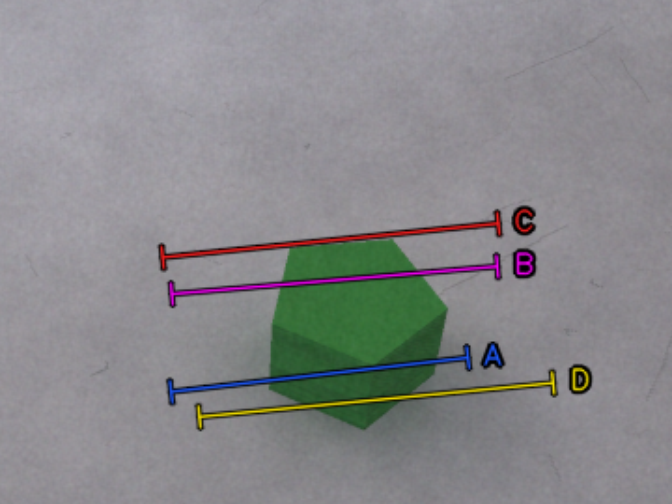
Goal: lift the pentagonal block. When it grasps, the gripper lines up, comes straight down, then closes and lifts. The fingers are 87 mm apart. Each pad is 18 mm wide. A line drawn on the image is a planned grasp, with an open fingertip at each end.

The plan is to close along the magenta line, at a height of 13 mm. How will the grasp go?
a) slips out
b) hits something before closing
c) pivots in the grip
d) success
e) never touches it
d
